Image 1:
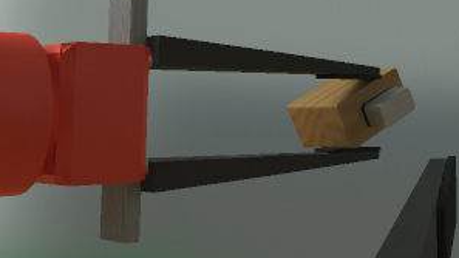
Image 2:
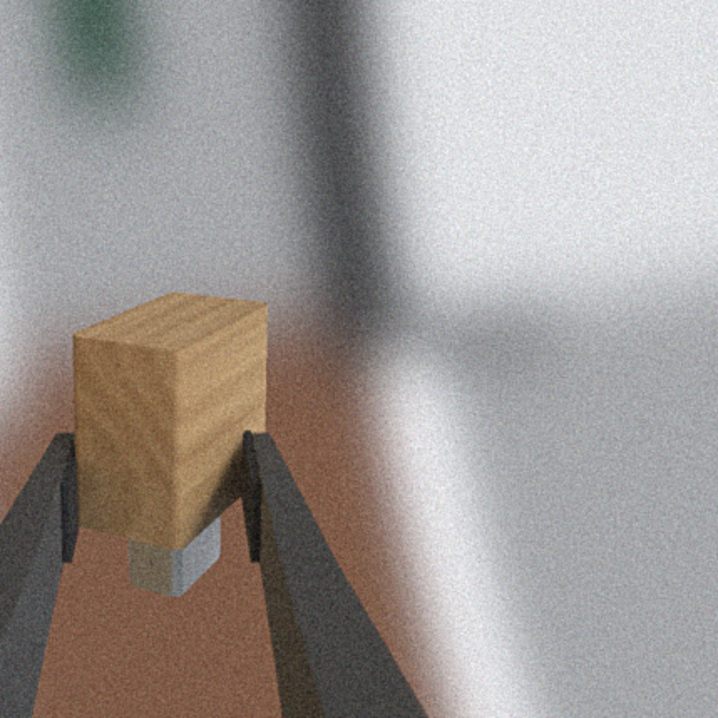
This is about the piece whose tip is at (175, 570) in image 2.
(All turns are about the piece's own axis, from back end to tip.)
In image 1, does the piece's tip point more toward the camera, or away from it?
Toward
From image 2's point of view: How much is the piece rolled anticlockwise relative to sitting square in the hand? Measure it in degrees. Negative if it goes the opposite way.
-27
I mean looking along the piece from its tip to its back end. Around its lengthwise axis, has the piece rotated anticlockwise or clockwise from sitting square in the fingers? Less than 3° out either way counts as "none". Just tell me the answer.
Anticlockwise
